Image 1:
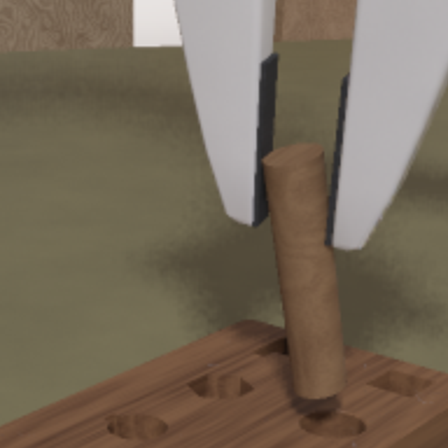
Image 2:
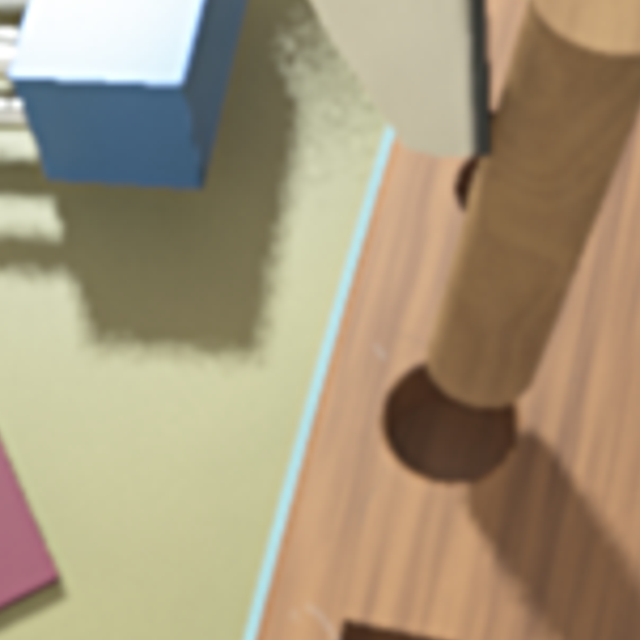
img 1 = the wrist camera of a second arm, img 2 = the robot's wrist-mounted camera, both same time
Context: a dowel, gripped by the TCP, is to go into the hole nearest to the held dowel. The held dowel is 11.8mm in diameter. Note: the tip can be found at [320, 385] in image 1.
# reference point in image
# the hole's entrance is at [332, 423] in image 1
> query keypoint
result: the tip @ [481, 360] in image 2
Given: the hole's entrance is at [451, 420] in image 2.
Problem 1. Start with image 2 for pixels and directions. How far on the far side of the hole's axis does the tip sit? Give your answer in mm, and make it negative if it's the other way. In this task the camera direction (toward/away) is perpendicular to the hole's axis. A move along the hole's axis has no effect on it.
3
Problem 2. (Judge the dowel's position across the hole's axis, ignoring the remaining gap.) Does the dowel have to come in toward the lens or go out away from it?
in
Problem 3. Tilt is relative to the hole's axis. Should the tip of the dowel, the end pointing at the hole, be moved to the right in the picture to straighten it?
Yes
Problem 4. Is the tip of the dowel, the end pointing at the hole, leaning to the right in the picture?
No
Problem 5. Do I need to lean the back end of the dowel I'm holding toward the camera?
Yes.
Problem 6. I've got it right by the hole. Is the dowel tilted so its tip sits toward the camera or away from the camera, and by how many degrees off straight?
Tip toward the camera, 11°
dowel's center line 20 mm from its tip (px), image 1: [310, 300]
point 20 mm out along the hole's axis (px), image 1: [342, 337]
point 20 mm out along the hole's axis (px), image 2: [456, 338]
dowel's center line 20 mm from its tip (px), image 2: [522, 238]
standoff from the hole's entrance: 10 mm
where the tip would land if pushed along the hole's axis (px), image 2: [478, 398]
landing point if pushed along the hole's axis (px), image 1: [316, 424]
